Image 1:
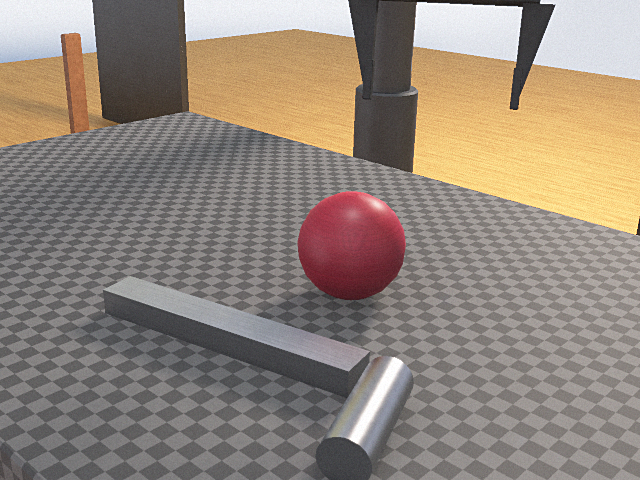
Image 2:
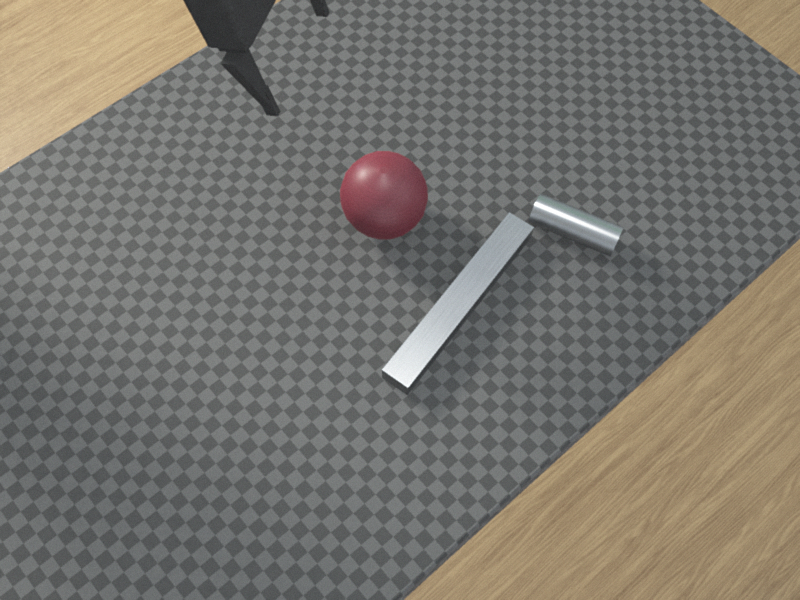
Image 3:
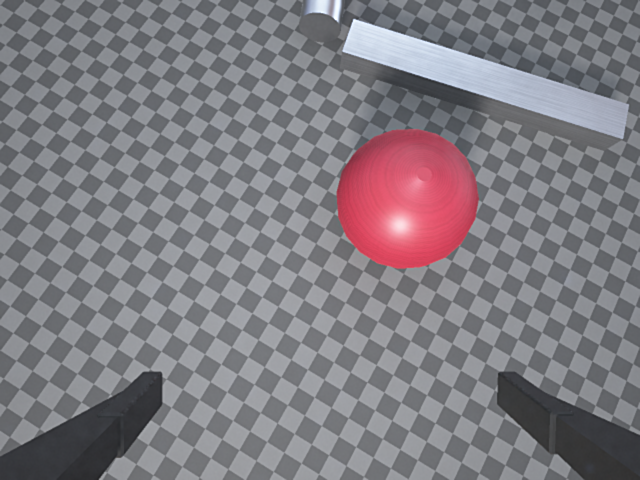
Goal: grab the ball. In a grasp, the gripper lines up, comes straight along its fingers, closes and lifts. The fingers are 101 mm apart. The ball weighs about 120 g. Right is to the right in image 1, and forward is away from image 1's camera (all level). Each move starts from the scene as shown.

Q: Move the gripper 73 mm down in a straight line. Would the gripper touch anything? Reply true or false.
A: false

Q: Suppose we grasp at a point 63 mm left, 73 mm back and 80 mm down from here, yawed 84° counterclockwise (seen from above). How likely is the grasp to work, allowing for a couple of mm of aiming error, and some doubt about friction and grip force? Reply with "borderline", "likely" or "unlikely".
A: likely
